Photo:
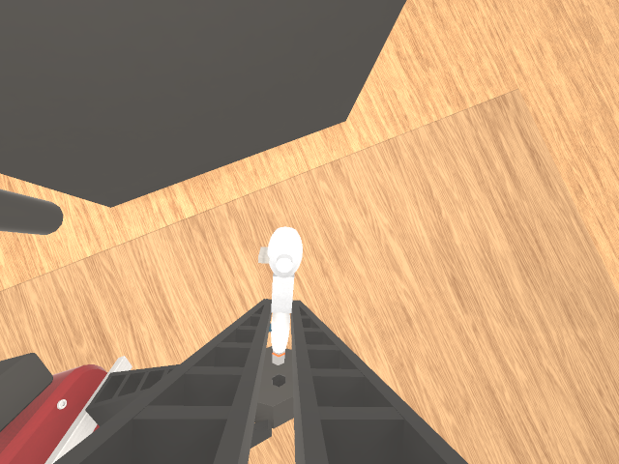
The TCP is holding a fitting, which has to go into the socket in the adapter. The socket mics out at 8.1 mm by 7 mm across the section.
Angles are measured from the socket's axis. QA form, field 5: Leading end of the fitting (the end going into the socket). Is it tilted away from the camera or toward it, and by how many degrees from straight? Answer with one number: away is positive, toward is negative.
1.6°
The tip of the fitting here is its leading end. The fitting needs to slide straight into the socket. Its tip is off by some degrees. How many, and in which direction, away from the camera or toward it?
1.6 degrees, away from the camera.
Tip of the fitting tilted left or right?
Left
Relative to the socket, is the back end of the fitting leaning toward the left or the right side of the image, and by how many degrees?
Toward the right side, 3.9 degrees
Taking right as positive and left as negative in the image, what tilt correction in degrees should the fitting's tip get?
3.9°
